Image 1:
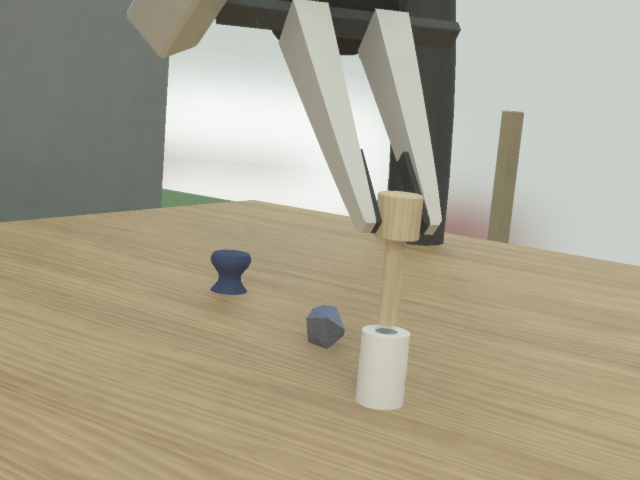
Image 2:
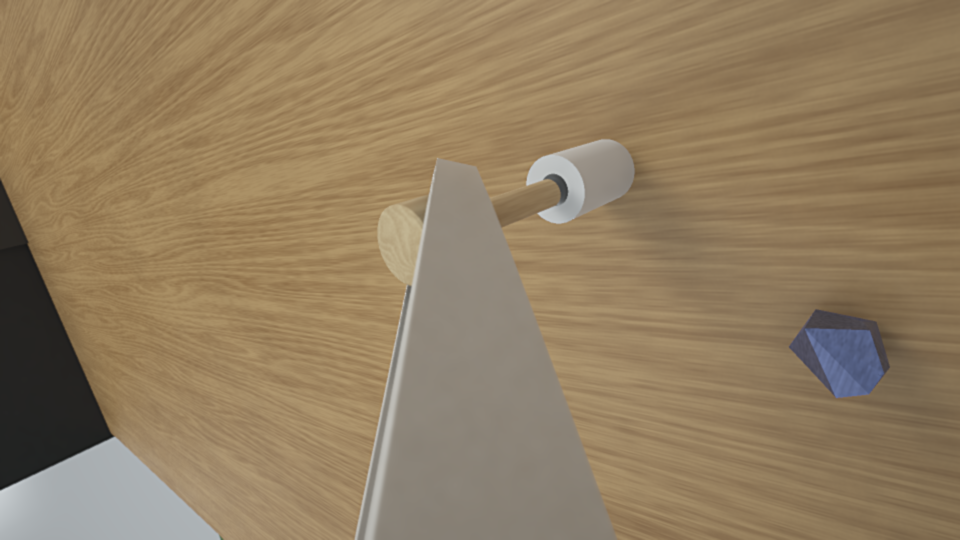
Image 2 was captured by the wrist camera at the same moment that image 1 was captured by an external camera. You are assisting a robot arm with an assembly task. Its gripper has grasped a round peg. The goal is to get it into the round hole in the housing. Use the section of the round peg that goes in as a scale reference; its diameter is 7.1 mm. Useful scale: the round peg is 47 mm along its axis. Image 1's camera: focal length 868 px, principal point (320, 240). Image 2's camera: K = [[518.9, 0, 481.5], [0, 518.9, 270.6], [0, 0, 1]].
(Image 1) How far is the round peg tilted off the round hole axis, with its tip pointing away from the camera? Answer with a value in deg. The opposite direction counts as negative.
0

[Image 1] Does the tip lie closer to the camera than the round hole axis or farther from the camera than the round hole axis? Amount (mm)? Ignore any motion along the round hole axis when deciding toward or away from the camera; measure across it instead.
0.3 mm farther

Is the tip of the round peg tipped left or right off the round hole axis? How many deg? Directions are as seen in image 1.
0°

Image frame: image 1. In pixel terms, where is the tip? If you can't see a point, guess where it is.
(387, 323)

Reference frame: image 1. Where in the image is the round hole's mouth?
(386, 331)

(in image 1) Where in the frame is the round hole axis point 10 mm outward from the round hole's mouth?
(388, 304)

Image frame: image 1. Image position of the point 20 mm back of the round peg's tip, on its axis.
(392, 269)

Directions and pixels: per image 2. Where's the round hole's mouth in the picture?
(554, 189)

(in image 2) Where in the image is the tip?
(548, 193)

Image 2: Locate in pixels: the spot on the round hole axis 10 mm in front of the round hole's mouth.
(530, 198)

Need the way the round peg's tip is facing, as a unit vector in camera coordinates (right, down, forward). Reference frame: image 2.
[0.66, -0.31, 0.68]

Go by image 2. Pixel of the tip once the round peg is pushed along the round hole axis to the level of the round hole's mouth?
(554, 191)

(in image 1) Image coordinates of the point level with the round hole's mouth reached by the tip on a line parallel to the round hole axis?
(386, 331)
